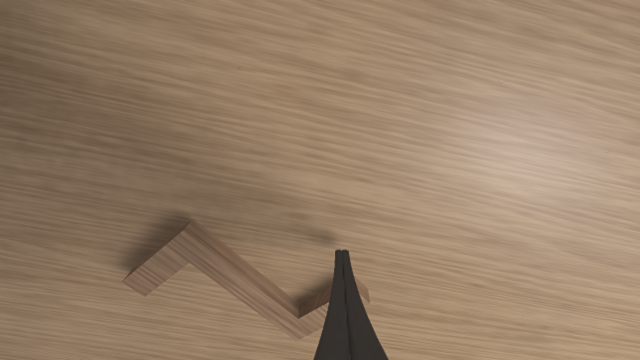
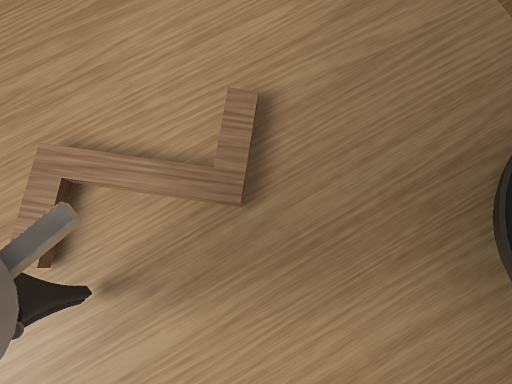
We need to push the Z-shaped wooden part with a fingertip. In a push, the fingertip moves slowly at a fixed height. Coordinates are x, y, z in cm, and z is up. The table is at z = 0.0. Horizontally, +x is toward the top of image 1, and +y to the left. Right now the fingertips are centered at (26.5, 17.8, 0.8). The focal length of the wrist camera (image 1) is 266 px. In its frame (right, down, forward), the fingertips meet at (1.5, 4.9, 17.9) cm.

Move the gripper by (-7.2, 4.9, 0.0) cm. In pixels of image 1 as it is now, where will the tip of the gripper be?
(277, 321)

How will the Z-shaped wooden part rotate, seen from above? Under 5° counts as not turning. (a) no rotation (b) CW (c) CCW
b
